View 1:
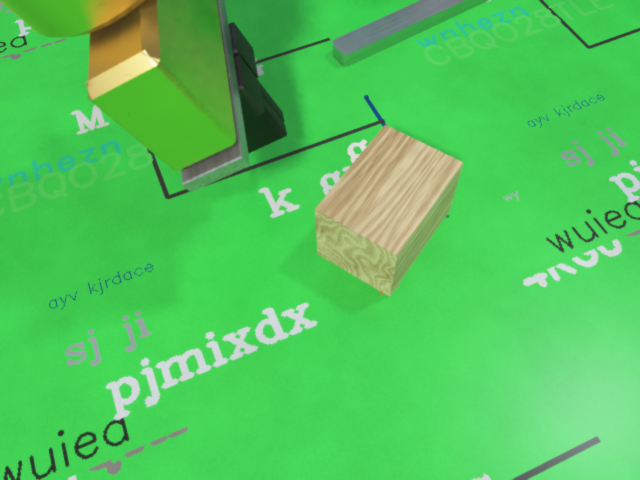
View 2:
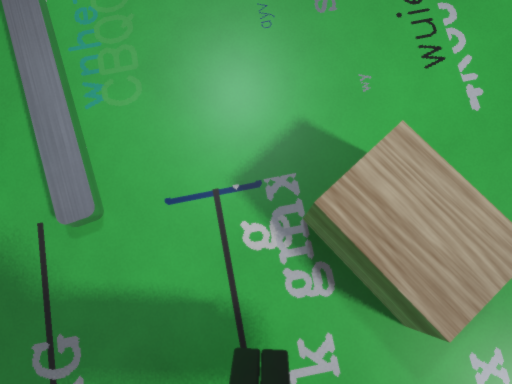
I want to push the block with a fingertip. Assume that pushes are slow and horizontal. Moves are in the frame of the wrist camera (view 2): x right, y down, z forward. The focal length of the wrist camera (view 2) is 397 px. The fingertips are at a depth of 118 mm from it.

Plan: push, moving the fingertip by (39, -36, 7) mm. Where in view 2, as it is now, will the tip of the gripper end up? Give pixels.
(385, 254)

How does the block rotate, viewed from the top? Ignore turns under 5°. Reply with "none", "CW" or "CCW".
none

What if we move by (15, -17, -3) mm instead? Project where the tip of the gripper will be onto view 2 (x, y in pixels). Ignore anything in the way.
(311, 322)
